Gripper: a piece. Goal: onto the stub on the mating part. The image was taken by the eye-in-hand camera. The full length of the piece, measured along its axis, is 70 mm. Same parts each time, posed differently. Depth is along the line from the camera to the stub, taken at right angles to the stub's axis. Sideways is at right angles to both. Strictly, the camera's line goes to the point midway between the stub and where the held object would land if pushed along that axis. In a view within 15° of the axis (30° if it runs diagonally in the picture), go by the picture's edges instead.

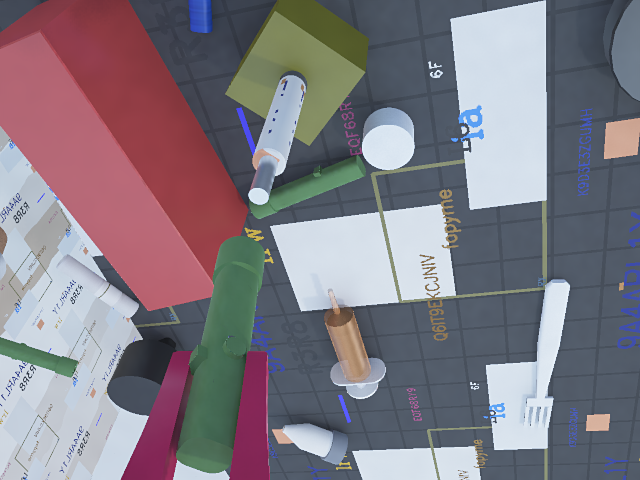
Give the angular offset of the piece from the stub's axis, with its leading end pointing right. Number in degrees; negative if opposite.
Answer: -4
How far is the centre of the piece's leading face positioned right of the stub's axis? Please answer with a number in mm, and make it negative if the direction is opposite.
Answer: 0.4
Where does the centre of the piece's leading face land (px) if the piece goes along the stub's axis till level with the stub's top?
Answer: x=258, y=199
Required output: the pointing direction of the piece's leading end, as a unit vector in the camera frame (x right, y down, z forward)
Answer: [0.00, -0.58, 0.82]

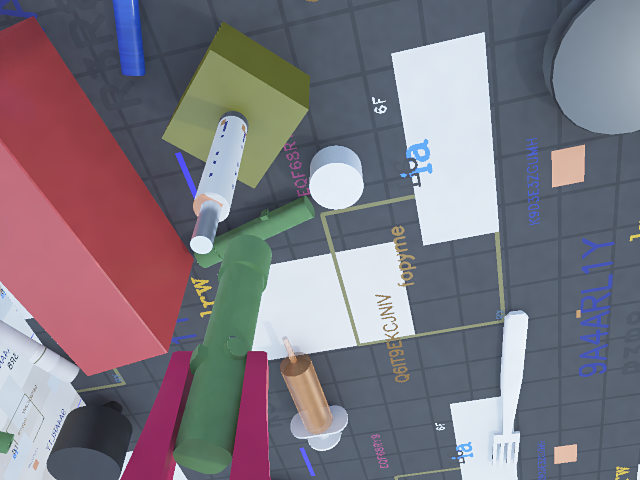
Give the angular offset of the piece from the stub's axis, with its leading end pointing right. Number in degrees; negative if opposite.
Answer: 2
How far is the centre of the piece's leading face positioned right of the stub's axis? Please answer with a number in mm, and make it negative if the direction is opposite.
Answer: 14.4
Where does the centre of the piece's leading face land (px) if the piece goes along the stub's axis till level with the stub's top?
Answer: x=250, y=243
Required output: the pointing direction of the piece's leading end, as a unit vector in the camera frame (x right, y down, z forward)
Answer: [0.04, -0.59, 0.81]

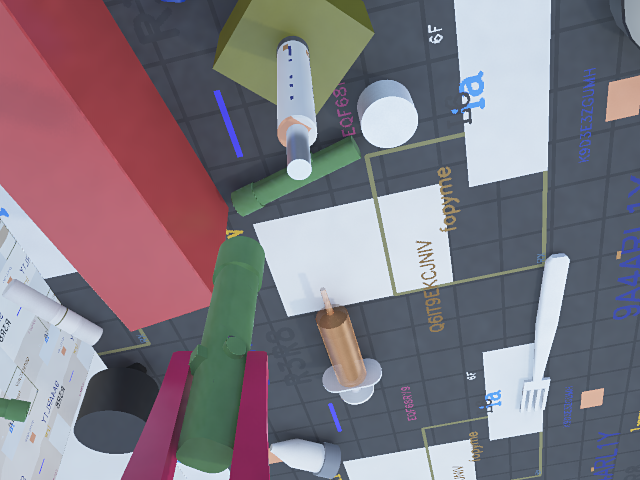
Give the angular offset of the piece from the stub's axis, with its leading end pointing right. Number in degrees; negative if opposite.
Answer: 3
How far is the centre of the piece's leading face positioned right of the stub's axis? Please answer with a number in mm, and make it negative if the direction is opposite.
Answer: -16.1
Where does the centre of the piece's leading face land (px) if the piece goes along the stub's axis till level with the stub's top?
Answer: x=242, y=247
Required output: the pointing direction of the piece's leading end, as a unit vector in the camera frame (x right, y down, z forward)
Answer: [0.00, -0.58, 0.82]

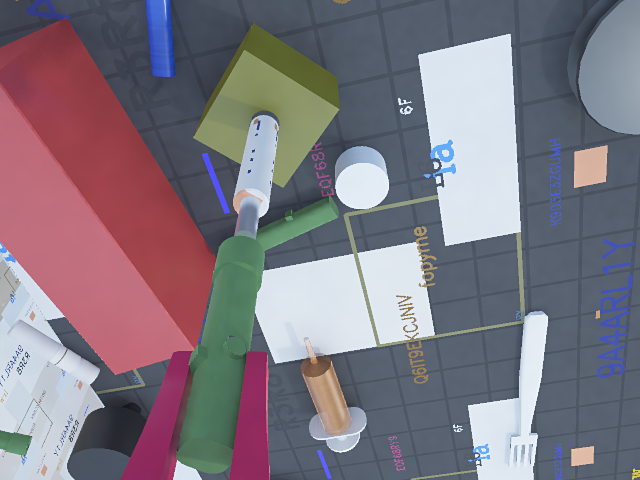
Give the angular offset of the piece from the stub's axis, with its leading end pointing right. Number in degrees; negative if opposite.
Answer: 0
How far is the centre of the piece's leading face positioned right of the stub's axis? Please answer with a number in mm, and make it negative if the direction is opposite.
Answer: 0.0
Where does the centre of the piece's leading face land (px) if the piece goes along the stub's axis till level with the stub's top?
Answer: x=244, y=239
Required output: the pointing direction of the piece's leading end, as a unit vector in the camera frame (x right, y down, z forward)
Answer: [0.00, -0.58, 0.82]

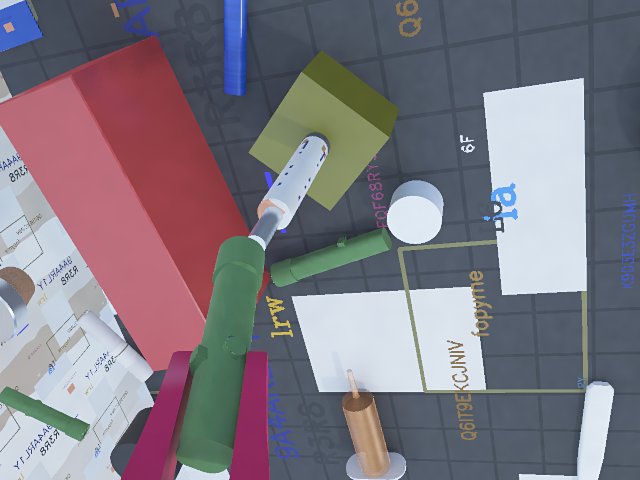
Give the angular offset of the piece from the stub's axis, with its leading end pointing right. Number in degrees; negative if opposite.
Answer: -13
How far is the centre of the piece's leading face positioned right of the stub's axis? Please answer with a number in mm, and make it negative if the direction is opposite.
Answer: -1.9
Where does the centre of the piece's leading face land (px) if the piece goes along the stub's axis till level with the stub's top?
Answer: x=253, y=236
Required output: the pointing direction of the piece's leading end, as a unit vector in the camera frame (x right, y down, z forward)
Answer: [0.00, -0.58, 0.82]

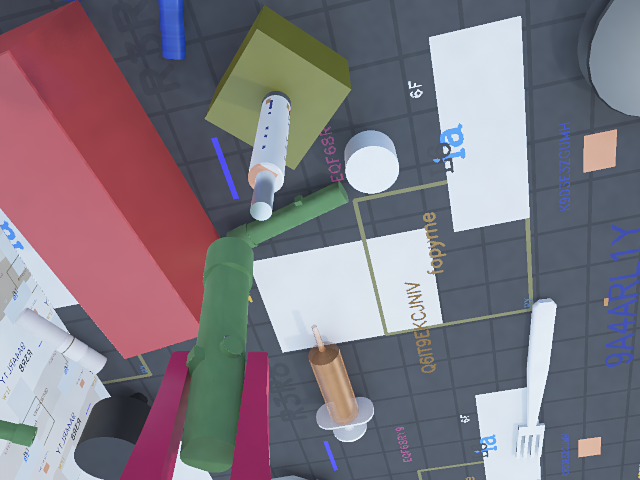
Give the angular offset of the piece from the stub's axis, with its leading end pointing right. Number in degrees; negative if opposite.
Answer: -3
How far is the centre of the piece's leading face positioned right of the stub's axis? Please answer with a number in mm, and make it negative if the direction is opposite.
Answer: -6.8
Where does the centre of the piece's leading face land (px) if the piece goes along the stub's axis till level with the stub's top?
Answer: x=235, y=232
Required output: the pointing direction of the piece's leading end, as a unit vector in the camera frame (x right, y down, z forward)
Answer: [-0.06, -0.57, 0.82]

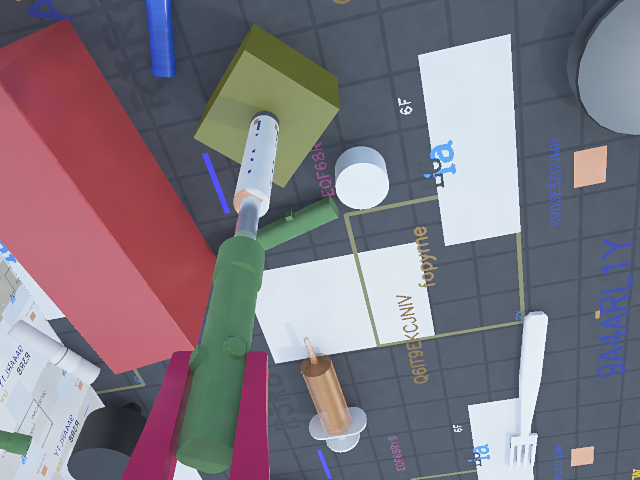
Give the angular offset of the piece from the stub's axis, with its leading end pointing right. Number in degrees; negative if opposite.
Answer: 0
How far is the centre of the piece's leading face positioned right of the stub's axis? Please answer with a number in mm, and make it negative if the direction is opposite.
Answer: 0.0
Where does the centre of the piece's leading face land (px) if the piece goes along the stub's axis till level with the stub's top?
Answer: x=244, y=238
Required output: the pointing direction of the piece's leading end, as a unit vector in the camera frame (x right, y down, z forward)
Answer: [0.00, -0.58, 0.82]

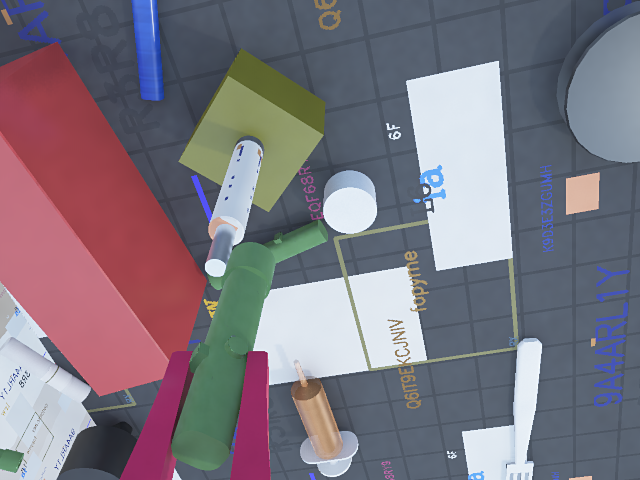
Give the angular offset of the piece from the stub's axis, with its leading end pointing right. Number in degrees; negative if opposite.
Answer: 2
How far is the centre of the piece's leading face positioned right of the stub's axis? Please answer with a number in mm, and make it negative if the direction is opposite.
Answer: 10.4
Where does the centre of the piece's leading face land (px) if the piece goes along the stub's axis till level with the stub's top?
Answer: x=253, y=257
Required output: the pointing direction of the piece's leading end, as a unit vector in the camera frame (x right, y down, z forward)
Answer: [0.06, -0.53, 0.85]
